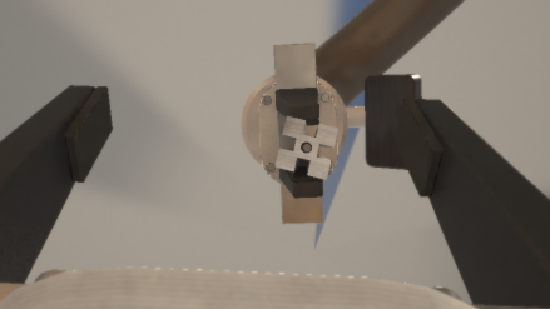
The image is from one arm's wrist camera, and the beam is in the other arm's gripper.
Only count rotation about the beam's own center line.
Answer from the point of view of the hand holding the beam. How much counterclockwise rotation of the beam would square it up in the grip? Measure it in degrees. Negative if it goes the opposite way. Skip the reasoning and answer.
-16
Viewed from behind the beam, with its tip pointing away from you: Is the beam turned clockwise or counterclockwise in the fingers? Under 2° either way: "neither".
counterclockwise
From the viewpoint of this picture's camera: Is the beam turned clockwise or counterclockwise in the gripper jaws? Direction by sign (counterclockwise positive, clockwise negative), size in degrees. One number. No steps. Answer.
-16
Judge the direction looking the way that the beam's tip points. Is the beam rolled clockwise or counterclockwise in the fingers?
counterclockwise
